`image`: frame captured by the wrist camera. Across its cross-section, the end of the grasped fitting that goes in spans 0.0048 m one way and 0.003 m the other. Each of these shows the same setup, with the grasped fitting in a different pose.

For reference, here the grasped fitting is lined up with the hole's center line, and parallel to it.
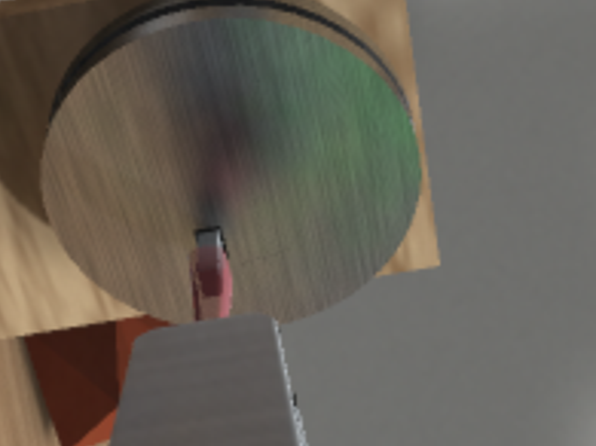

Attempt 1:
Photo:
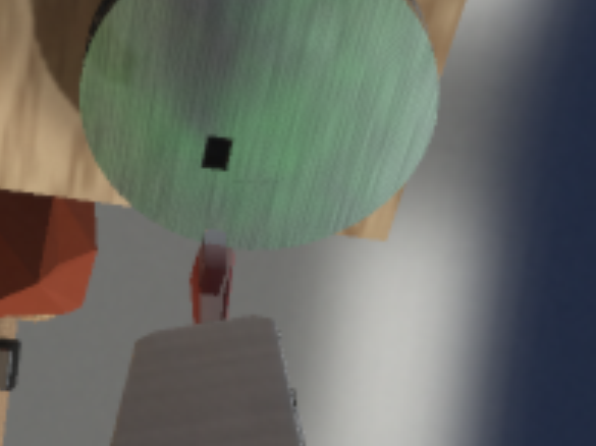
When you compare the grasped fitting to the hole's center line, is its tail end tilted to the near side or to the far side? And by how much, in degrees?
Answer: 0.7° to the far side
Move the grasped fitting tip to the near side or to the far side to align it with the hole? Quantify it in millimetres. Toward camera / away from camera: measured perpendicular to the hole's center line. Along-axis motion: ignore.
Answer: 4.1 mm to the near side
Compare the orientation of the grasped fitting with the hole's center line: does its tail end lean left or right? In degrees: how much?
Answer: 0.4° left
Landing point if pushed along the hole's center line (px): [212, 175]
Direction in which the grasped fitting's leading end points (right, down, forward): [0.00, -0.69, 0.72]
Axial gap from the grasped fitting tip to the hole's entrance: 16.2 mm

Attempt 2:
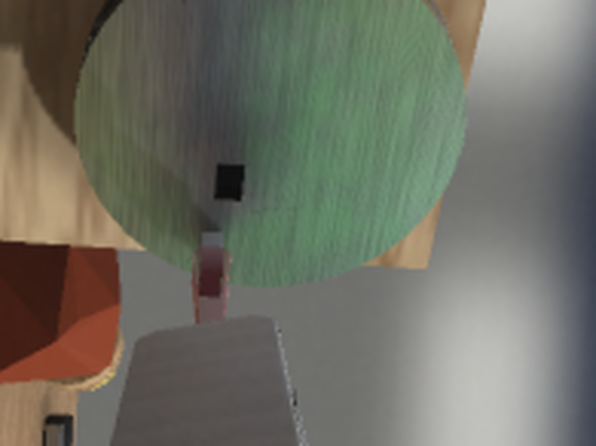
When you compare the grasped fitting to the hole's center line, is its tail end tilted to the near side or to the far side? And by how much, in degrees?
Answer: 3.5° to the far side
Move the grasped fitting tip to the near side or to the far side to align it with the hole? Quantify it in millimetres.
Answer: 10.2 mm to the near side
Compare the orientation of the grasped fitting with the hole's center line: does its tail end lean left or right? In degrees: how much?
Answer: 0.5° right
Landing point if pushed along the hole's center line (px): [211, 243]
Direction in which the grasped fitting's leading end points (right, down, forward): [-0.01, -0.68, 0.73]
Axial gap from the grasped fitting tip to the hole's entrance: 0.3 mm

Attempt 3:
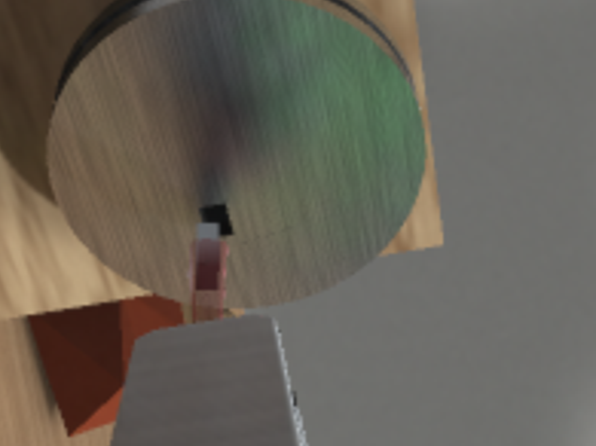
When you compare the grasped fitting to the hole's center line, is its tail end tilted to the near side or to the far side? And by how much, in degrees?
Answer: 2.5° to the far side
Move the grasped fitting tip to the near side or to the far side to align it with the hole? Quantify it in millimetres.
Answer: 0.3 mm to the near side
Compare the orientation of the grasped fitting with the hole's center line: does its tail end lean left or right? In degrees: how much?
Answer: 0.9° right
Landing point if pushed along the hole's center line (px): [207, 223]
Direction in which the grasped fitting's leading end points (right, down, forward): [-0.03, -0.71, 0.70]
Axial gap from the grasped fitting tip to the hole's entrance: 3.0 mm

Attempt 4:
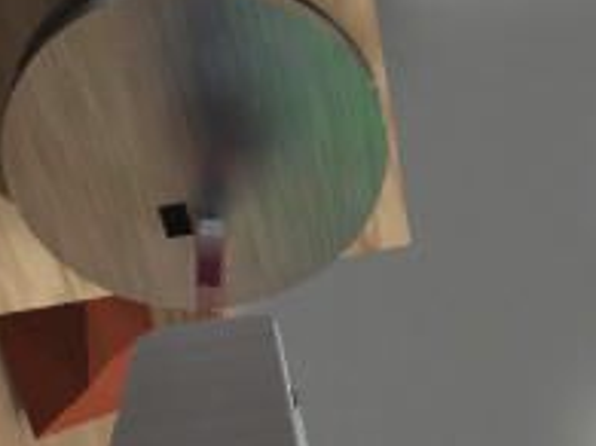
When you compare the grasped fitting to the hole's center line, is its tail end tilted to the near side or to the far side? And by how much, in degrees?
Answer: 3.6° to the far side
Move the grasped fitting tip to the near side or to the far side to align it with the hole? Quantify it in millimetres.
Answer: 1.4 mm to the near side
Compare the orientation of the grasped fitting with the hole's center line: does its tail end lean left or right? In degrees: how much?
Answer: 0.2° right
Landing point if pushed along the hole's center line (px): [209, 229]
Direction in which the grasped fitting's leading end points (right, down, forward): [-0.01, -0.73, 0.69]
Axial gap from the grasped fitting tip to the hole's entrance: 0.5 mm
